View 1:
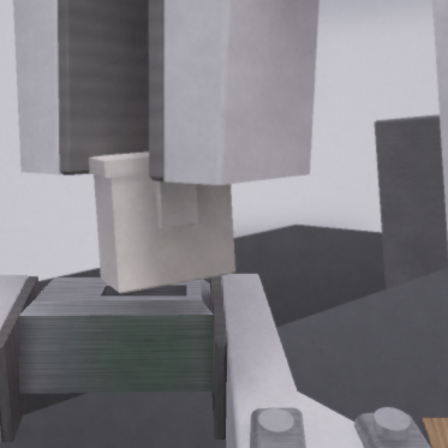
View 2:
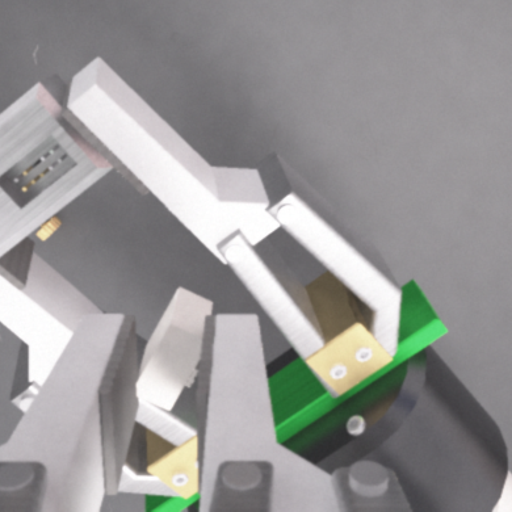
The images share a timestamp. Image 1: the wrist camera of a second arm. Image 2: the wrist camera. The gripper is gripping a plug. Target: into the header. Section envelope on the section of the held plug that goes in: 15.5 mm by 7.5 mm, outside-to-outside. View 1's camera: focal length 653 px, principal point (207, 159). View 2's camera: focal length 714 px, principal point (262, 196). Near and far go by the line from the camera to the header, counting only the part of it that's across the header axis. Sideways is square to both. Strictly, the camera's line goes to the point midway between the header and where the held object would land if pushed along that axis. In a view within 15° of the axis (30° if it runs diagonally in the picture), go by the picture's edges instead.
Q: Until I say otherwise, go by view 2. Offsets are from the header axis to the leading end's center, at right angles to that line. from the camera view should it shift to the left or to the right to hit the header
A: to the left
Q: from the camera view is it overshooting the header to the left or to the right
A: to the right
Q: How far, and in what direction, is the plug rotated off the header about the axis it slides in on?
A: 24 degrees counterclockwise
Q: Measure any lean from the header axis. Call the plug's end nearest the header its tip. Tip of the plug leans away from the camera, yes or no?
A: No
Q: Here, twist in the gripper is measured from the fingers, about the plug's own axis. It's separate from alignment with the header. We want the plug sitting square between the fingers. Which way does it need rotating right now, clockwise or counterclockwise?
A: It needs rotating counterclockwise, by 27°.
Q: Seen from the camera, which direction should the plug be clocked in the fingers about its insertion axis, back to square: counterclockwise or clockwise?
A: counterclockwise
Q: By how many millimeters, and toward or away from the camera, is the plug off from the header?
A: 11 mm away from the camera.
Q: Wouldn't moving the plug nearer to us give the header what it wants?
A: Yes
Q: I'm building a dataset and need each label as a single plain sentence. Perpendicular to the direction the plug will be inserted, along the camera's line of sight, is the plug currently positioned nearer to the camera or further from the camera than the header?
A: It is positioned further from the camera.
